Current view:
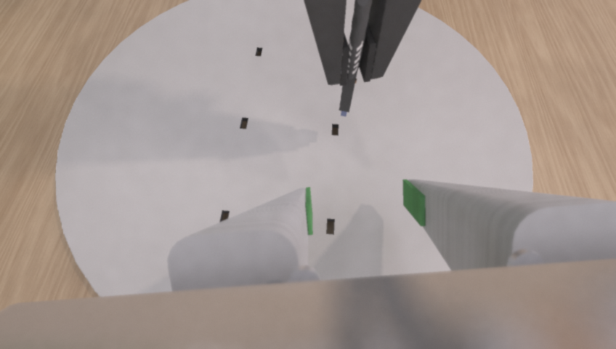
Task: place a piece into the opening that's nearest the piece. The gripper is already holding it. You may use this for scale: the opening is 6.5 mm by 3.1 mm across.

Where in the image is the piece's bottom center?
(344, 110)

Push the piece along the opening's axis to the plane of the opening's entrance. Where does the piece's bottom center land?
(340, 136)

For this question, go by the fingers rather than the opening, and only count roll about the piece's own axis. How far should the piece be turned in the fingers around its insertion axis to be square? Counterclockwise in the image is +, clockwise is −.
22°

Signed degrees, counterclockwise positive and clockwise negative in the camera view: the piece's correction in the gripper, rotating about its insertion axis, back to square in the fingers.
22°

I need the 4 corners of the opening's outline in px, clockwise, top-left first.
(332, 123), (338, 124), (338, 135), (331, 135)

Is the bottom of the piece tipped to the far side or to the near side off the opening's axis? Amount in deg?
far side, 8°

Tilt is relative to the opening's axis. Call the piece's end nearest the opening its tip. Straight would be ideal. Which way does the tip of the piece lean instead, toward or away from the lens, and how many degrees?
Away from the lens, 8°

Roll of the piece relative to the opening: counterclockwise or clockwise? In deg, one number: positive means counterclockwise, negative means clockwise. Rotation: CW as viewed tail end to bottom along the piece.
-8

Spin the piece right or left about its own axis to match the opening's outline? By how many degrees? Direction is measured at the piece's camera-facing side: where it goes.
right, 8°

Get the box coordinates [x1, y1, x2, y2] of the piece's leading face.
[340, 104, 348, 117]

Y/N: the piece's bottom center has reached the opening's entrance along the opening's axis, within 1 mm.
no

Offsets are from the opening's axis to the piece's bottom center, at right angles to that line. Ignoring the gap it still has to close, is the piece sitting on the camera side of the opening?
Yes

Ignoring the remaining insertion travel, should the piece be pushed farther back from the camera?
Yes.

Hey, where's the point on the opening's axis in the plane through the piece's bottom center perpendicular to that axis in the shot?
(338, 102)

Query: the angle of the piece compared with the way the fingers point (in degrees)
8°

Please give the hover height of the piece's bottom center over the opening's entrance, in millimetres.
18.4 mm

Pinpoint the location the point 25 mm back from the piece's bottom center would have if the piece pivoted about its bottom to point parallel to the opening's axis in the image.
(352, 63)
